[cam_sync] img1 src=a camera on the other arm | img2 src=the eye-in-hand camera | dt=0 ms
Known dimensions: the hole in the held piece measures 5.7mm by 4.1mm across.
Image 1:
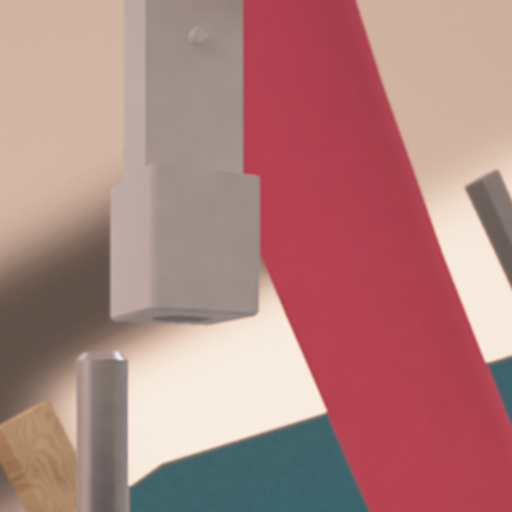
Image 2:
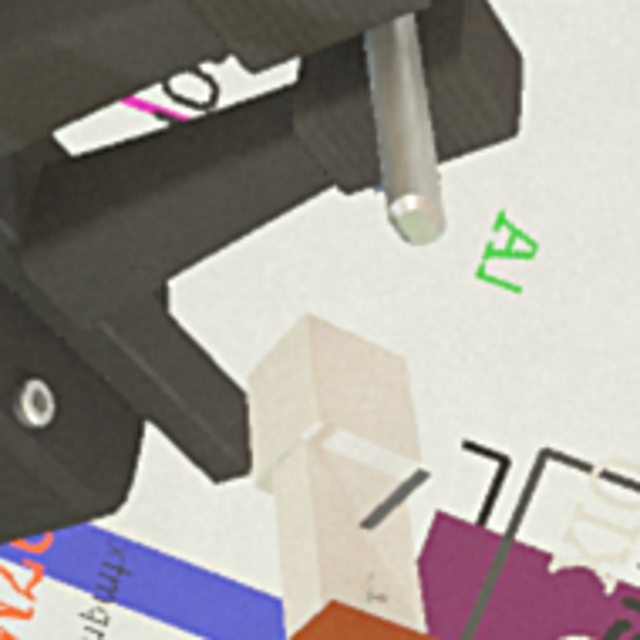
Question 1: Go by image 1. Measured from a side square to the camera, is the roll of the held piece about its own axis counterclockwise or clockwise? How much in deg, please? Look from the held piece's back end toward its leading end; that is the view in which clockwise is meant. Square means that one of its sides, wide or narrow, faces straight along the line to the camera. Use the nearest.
counterclockwise, 29°
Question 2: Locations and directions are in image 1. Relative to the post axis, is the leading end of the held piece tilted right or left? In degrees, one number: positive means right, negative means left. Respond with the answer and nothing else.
0
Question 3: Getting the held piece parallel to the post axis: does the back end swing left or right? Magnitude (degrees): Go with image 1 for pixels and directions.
0°
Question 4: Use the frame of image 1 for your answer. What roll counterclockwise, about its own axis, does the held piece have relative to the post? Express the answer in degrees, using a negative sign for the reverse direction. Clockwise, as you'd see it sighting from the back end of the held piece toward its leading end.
23
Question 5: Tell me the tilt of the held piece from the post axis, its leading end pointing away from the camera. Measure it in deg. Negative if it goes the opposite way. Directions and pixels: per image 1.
-1
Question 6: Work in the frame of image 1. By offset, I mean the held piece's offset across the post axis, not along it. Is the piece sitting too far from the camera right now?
No
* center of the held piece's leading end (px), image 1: (183, 318)
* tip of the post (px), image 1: (102, 352)
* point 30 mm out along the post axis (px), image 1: (100, 58)
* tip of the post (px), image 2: (417, 227)
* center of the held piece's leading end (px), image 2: (326, 367)
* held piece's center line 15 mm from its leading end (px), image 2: (342, 506)
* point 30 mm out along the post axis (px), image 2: (460, 528)
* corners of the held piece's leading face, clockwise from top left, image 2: (305, 308), (409, 357), (346, 421), (243, 376)
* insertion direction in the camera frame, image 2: [-0.05, -0.77, 0.64]
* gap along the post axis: 2.3 mm
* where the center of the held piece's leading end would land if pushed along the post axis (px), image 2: (324, 347)
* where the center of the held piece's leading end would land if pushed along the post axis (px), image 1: (183, 344)
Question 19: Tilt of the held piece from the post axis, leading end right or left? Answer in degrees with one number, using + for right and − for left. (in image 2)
-1
